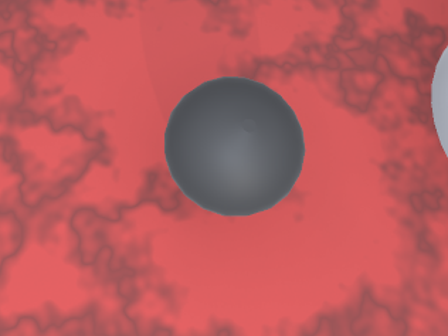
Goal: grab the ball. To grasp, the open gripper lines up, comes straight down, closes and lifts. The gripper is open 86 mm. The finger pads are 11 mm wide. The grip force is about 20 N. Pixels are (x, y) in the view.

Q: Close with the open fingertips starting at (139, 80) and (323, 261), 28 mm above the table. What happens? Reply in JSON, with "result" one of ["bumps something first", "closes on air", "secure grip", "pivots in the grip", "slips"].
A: {"result": "secure grip"}
